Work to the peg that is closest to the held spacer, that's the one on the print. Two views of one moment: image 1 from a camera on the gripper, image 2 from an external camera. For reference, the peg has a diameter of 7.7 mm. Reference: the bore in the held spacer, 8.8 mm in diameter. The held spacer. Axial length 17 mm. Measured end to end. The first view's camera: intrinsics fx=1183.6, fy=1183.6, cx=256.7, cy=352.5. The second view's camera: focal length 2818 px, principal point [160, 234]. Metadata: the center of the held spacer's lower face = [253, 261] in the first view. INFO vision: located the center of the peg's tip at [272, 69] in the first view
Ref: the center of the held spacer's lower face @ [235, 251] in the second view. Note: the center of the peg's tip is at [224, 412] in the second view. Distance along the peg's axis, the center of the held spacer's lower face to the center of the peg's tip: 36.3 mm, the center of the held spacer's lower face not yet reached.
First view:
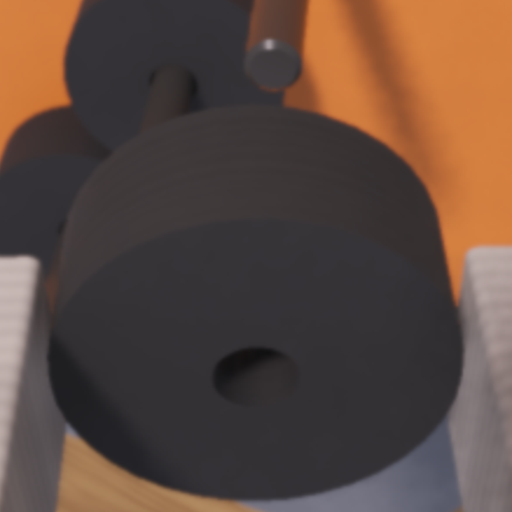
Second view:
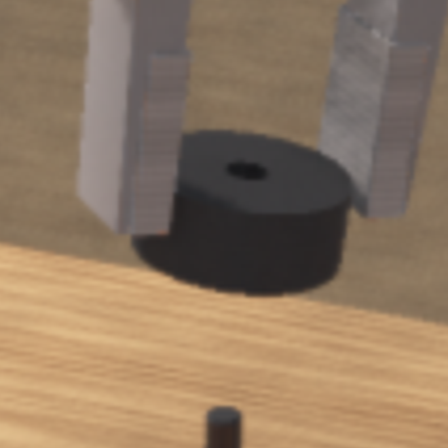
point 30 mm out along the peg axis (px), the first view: [253, 219]
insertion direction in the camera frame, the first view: [0.08, -0.73, 0.68]
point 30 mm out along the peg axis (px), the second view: [230, 279]
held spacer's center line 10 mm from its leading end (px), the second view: [242, 205]
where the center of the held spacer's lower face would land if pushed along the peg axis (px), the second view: [228, 413]
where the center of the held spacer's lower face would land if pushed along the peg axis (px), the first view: [277, 72]

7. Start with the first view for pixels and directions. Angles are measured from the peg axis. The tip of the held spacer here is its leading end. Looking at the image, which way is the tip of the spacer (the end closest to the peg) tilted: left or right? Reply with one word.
left

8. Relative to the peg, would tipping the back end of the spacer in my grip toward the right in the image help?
No

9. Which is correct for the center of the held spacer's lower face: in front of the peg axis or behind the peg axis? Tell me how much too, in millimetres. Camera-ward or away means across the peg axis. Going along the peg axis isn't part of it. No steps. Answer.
0.4 mm behind

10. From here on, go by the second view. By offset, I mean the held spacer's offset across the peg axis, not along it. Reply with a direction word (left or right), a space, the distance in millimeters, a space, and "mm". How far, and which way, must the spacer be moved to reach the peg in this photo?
left 0.7 mm

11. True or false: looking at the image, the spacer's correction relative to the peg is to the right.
False
